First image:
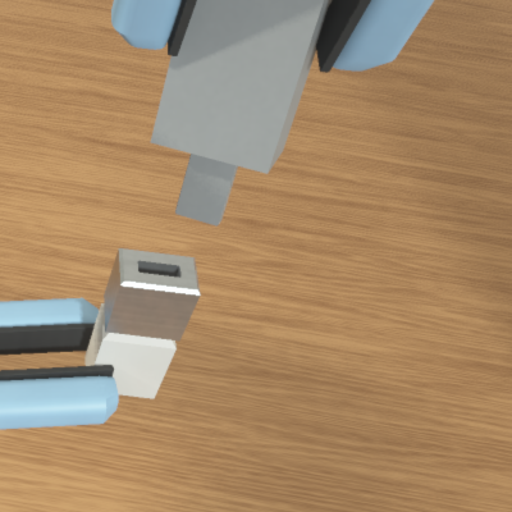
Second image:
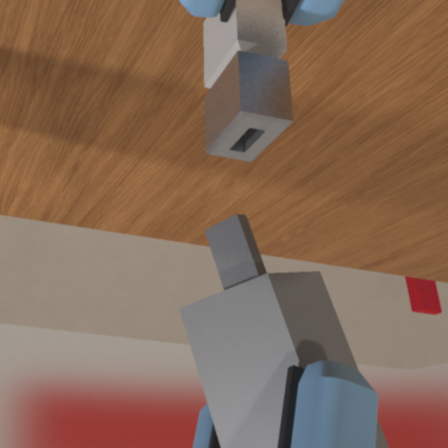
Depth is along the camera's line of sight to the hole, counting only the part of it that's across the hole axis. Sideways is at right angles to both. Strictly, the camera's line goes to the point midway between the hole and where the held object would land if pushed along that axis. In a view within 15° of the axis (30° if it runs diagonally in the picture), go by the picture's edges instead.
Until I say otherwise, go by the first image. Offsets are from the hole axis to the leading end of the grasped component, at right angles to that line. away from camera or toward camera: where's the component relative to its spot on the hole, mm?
toward camera, 2.1 mm

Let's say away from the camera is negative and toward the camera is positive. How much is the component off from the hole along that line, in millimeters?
+2.1 mm

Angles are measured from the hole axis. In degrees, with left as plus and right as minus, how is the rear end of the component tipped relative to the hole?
+5°

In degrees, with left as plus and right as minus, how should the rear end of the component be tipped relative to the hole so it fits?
-5°

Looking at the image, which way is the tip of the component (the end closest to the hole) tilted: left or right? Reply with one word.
right

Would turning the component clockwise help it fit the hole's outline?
No.

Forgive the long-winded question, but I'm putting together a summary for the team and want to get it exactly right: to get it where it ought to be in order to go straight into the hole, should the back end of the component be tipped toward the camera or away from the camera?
Toward

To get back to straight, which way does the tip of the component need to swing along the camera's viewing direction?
Away from the camera

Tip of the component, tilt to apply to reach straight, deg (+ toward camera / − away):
-18°

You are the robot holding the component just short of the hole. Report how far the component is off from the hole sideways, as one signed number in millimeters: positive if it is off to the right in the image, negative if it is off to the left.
+2.0 mm

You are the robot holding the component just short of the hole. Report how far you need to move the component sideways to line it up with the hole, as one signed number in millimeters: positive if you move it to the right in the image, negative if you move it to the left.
-2.0 mm
